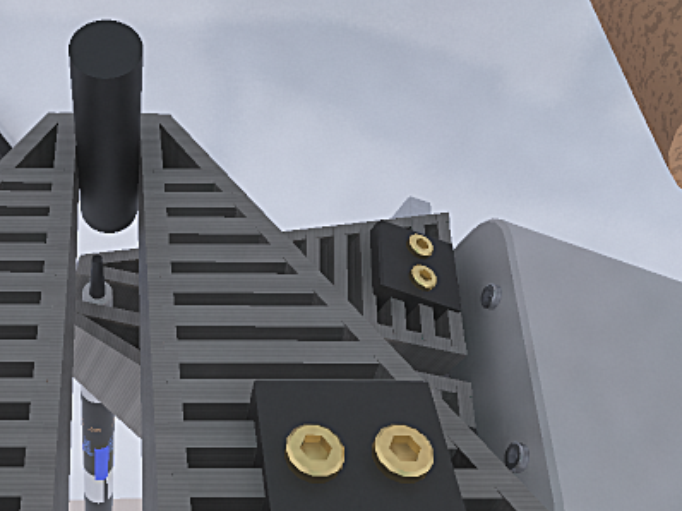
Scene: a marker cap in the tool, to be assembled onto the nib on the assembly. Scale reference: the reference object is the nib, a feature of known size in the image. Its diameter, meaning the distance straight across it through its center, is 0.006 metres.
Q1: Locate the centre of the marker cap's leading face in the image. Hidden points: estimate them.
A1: [109, 208]

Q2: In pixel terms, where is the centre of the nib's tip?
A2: [97, 258]

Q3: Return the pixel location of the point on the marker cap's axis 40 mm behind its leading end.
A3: [105, 54]

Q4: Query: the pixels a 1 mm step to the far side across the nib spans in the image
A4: 4.6

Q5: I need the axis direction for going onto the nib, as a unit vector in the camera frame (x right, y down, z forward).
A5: [-0.02, 0.66, 0.75]

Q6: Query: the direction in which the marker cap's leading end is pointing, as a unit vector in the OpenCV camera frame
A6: [0.00, 0.51, 0.86]

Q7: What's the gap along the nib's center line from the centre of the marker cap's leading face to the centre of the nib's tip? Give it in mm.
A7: 12.2 mm

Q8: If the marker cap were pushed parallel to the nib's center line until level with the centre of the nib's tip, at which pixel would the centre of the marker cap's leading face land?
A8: [108, 254]

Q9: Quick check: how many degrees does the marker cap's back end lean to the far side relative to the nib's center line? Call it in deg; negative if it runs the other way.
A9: -11

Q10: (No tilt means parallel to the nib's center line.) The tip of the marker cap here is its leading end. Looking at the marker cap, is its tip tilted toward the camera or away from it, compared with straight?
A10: away
